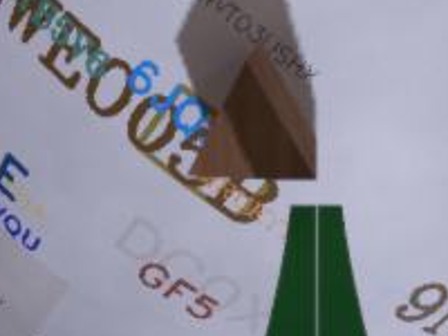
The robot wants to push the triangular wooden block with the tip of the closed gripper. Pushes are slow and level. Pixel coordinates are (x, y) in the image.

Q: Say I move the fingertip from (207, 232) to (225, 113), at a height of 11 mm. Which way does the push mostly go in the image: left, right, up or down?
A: up

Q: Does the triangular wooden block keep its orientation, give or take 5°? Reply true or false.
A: false
